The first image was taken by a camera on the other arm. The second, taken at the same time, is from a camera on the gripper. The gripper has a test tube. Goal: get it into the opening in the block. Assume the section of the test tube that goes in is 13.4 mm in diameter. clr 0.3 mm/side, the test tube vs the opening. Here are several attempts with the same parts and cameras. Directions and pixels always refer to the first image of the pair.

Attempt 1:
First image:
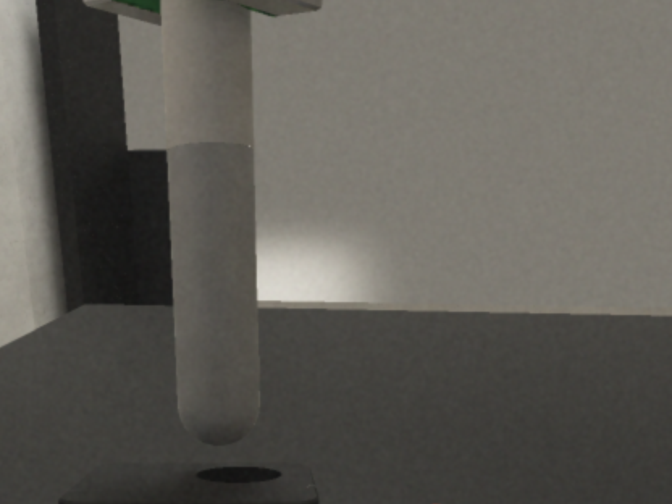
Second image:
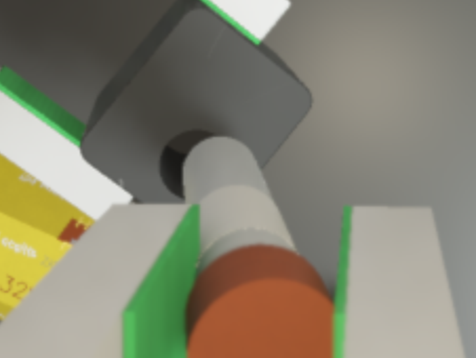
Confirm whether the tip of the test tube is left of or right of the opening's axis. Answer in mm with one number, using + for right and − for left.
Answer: -3

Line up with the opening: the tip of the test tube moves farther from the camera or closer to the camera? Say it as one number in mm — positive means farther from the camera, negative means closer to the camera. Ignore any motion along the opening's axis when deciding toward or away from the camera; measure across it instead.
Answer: -3

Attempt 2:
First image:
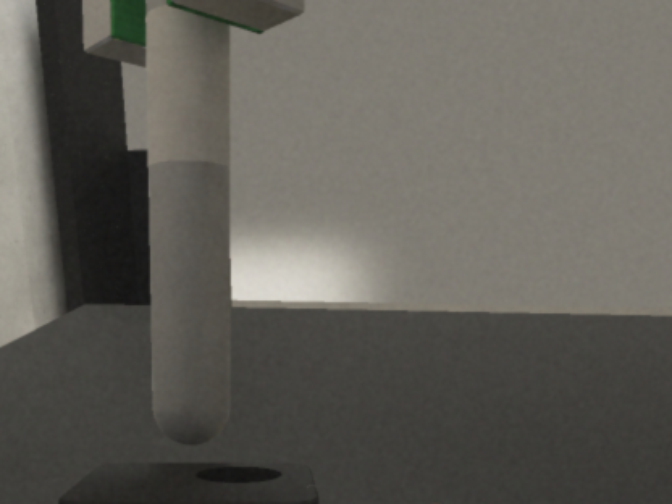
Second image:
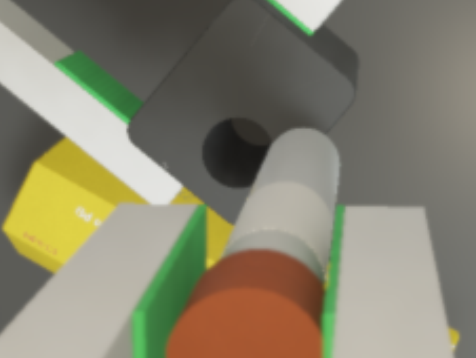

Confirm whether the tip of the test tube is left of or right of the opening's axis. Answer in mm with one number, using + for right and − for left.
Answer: -8

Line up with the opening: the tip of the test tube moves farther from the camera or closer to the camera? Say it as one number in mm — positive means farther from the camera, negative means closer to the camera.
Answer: -10

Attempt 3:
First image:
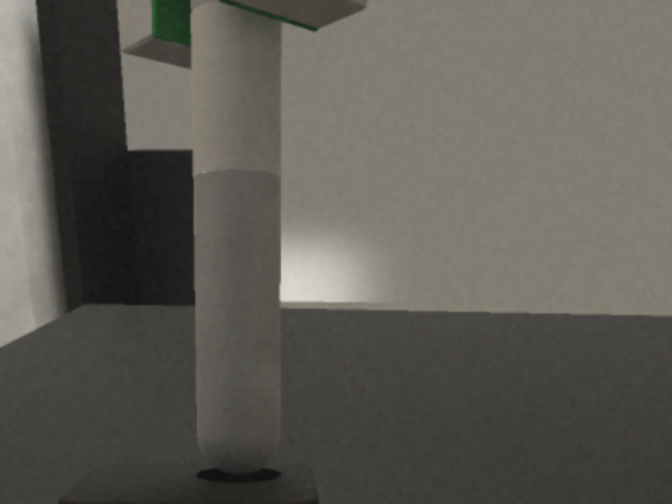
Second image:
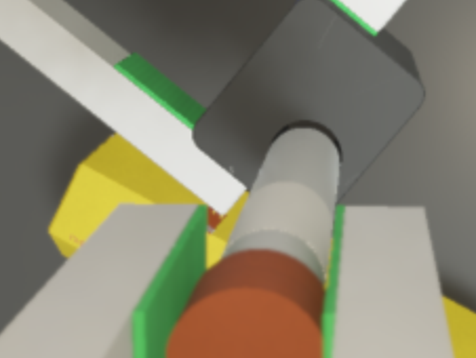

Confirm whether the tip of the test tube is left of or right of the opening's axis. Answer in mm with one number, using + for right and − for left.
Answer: 0

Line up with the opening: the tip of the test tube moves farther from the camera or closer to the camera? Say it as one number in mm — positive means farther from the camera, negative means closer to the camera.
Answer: 0

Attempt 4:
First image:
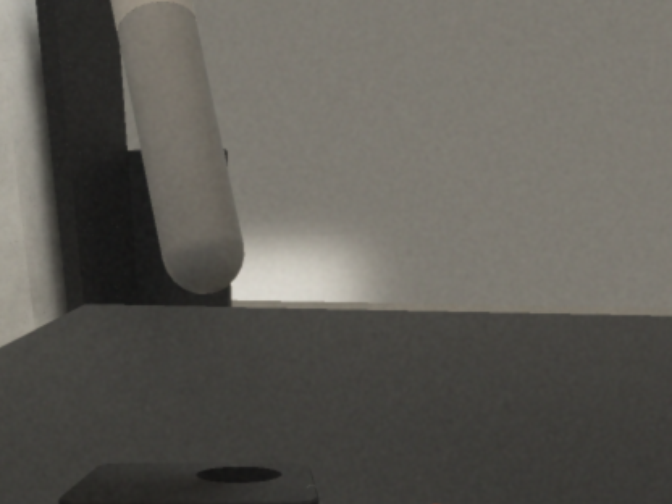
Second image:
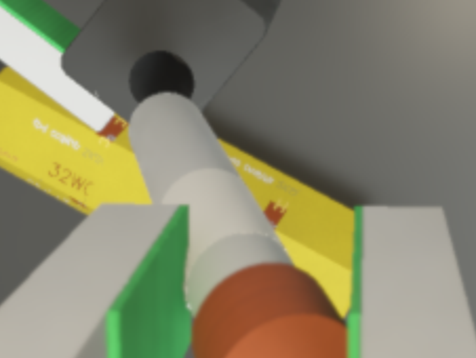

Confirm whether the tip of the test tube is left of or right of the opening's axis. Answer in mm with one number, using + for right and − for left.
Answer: -4

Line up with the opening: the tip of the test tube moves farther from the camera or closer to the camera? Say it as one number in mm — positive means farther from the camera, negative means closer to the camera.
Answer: -4
